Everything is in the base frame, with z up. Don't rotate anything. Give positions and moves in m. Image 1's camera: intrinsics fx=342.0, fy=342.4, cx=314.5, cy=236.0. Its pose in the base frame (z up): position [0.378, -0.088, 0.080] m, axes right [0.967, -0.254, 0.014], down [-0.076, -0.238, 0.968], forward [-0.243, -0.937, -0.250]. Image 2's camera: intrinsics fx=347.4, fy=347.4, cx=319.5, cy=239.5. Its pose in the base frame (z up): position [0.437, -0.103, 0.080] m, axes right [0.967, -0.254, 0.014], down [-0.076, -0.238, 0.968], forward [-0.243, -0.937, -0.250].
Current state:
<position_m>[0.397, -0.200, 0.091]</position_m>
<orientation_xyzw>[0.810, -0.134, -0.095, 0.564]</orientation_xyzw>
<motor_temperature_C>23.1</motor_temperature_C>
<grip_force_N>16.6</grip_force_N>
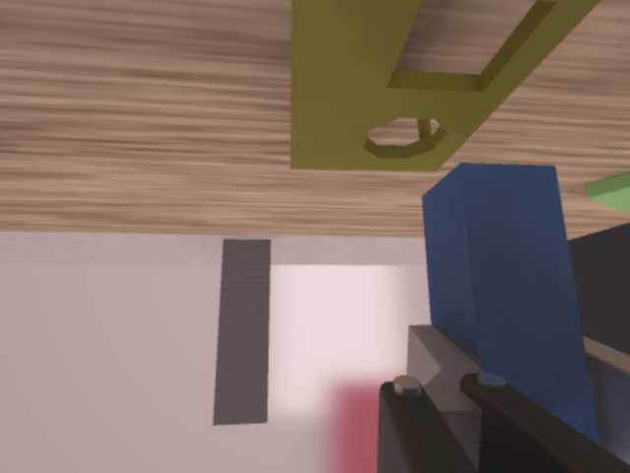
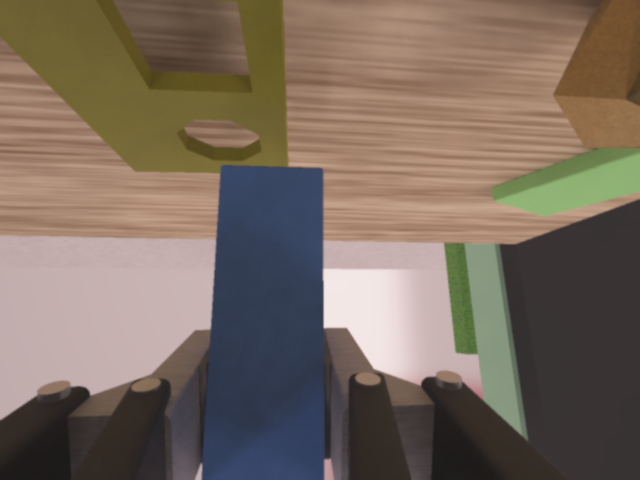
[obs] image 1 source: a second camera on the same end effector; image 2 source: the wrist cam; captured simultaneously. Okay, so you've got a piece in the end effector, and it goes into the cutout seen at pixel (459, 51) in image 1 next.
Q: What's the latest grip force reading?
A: 16.6 N
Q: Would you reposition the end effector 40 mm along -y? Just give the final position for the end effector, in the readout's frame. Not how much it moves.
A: [0.397, -0.240, 0.091]
